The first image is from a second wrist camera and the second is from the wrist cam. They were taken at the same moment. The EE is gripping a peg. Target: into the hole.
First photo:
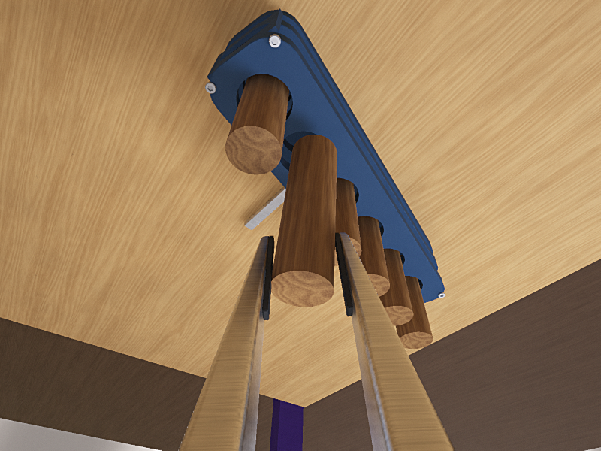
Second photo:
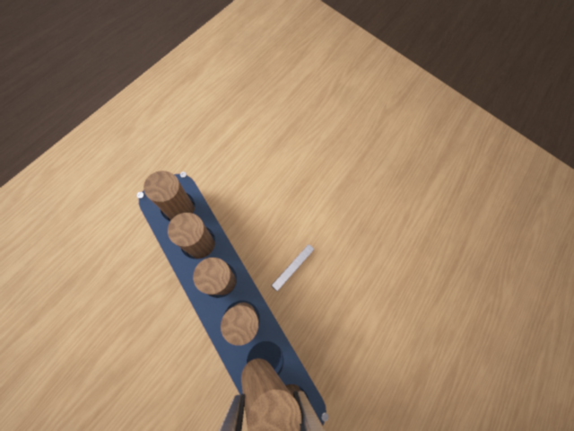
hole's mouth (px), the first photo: (303, 154)
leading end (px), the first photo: (314, 153)
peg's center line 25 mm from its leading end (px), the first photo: (311, 184)
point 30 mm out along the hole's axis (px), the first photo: (302, 186)
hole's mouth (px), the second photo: (265, 361)
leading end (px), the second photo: (257, 376)
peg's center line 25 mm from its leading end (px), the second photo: (261, 385)
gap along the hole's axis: 11.5 mm
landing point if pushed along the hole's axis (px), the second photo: (257, 372)
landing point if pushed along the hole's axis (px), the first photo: (314, 142)

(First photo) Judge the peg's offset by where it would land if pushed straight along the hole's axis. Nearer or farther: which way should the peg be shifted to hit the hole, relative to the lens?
Farther

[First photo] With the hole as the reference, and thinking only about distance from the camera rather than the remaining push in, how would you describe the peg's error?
Closer to the camera than the target

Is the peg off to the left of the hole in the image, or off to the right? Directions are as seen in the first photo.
It's off to the right.

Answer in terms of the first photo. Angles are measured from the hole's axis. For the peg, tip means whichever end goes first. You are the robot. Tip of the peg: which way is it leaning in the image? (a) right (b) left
a

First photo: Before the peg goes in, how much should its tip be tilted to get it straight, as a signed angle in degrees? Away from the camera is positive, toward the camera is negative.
+3°

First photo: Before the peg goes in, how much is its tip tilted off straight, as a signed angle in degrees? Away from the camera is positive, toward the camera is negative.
-3°
